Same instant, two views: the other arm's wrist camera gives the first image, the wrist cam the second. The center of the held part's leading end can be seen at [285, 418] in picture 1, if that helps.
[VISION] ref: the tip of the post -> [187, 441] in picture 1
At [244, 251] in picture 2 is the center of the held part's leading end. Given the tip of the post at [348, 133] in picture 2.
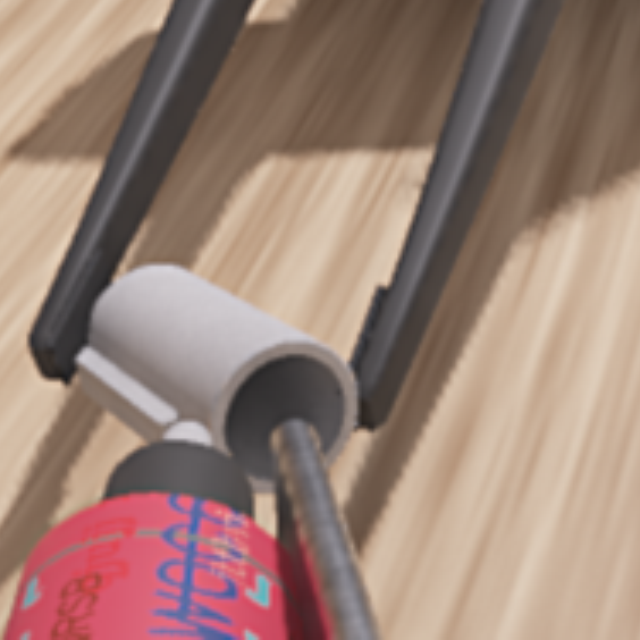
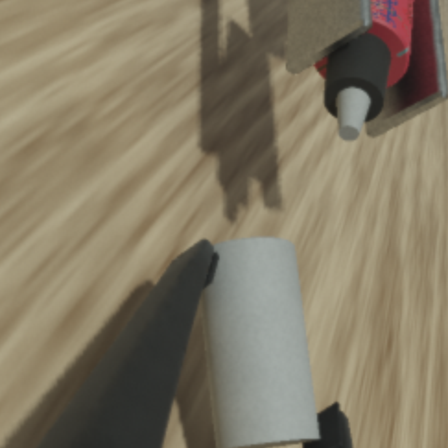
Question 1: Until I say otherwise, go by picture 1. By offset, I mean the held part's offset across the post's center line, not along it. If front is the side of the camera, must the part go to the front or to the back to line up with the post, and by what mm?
To the front, 13.9 mm.

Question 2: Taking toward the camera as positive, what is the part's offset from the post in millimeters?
-13.9 mm

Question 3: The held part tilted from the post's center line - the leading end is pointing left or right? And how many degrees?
right, 28 degrees

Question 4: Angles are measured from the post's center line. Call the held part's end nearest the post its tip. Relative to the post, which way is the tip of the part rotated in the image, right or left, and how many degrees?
Right, 28 degrees

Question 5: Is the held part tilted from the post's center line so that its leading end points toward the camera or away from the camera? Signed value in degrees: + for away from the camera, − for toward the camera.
-11

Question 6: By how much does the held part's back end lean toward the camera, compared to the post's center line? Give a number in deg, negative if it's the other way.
-11
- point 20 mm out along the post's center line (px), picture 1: [201, 343]
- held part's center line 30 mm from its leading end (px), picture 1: [172, 346]
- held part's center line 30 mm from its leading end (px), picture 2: [264, 412]
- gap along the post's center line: 3.01 cm
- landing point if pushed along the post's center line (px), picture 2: [269, 142]
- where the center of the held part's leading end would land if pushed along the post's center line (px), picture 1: [280, 573]
